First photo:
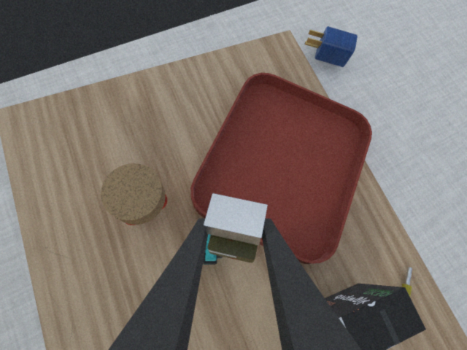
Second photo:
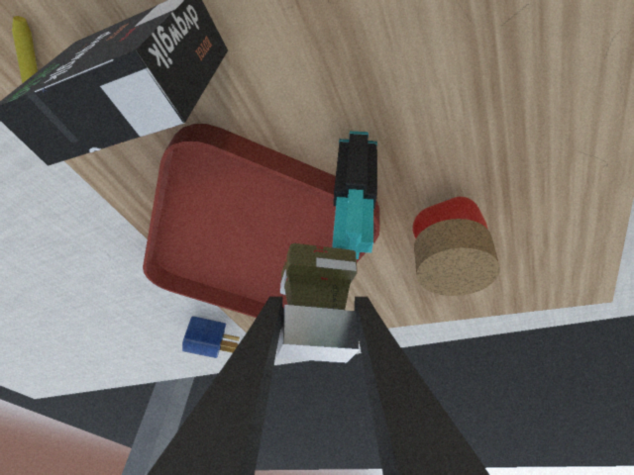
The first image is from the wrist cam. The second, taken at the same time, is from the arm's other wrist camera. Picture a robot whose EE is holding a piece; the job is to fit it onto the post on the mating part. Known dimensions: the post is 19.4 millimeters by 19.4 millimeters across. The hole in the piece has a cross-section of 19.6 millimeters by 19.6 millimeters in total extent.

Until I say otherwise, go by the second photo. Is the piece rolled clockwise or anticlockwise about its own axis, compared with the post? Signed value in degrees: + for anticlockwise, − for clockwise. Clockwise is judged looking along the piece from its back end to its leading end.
-13

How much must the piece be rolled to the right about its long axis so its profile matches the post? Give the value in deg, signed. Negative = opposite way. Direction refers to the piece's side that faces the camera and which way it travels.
-13

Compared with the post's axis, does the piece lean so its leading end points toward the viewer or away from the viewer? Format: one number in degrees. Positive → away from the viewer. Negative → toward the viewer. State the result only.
-8

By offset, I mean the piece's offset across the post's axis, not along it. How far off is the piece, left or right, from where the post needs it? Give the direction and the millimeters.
16.3 mm left

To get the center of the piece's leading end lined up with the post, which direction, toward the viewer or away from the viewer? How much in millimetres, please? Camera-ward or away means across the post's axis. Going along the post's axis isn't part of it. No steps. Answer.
toward, 6.2 mm

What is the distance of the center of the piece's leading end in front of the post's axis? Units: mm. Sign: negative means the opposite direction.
-6.2

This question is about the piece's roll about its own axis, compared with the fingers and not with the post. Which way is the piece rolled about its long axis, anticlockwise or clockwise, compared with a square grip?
clockwise

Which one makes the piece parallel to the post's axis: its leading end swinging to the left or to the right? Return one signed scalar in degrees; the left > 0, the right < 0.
-6

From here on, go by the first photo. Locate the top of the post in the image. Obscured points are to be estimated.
[211, 245]

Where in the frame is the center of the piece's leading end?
[235, 236]

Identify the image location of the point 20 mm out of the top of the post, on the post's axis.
[211, 242]

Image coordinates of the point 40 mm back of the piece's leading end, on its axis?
[236, 217]

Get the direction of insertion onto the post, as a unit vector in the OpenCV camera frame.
[-0.10, 0.31, 0.95]

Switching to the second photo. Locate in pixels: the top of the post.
[352, 249]

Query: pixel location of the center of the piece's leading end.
[317, 262]

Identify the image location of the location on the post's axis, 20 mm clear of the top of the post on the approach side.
[350, 283]

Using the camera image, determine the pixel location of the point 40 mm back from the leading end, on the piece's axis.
[316, 343]

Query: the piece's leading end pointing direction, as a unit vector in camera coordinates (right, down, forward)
[0.00, -0.83, 0.55]

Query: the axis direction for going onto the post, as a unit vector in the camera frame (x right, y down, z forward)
[0.10, -0.74, 0.67]

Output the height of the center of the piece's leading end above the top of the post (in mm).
5.3 mm

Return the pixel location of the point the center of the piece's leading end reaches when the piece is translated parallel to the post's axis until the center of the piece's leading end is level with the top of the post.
[318, 254]

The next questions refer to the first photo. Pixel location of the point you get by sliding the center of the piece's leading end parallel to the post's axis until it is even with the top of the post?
[235, 236]
